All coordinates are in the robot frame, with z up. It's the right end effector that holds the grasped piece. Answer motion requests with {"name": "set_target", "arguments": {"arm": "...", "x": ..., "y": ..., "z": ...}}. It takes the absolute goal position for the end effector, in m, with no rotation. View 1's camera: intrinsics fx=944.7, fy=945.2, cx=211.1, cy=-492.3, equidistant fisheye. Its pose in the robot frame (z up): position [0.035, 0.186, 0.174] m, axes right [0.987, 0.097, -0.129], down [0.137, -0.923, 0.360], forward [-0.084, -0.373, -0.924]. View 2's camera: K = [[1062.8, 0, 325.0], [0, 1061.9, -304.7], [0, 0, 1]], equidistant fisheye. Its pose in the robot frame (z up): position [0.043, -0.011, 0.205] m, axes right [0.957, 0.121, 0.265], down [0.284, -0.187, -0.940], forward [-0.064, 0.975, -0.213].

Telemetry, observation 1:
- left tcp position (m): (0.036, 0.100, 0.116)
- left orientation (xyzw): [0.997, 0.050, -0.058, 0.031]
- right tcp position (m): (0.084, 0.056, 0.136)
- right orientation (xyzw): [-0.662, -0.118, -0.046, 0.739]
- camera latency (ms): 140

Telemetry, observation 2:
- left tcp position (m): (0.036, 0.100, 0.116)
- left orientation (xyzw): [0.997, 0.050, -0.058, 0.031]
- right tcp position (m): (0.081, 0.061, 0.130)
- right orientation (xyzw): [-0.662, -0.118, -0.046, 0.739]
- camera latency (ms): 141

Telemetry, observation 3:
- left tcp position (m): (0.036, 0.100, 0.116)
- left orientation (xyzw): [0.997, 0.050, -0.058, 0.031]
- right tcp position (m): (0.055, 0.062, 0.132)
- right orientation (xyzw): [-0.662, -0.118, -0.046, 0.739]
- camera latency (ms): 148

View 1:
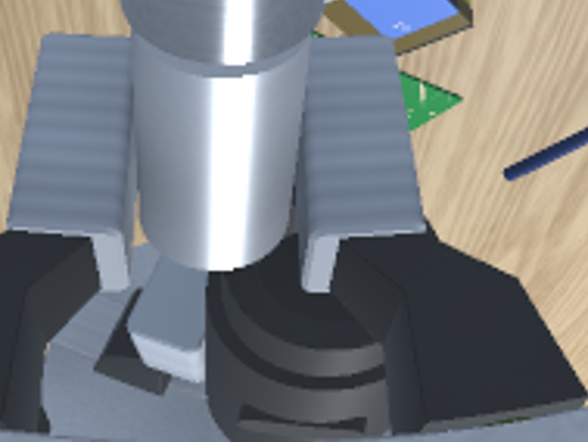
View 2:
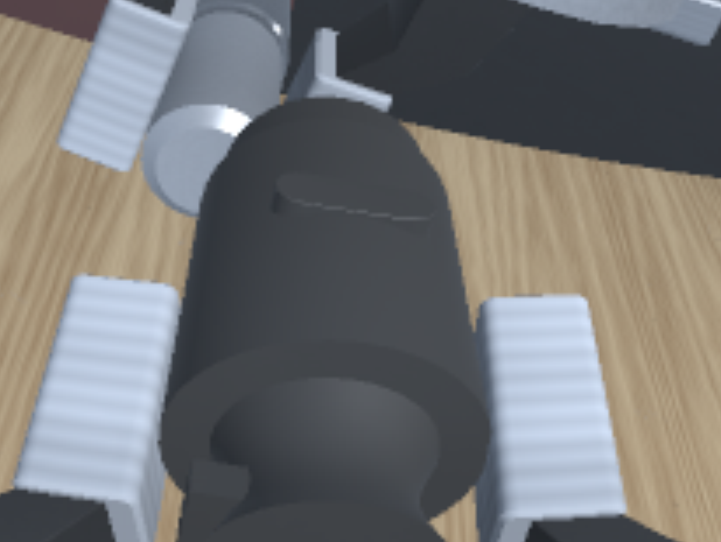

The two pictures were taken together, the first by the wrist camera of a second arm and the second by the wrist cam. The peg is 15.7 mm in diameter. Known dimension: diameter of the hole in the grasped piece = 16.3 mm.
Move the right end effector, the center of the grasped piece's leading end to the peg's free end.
{"name": "set_target", "arguments": {"arm": "right", "x": 0.042, "y": 0.061, "z": 0.129}}

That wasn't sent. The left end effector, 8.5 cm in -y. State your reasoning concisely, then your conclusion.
Now at (0.036, 0.100, 0.116)
Move by (0.000, -0.085, 0.000)
x: 0.036 + 0.000 = 0.036
y: 0.100 - 0.085 = 0.015
z: 0.116 + 0.000 = 0.116
Final answer: {"name": "set_target", "arguments": {"arm": "left", "x": 0.036, "y": 0.015, "z": 0.116}}
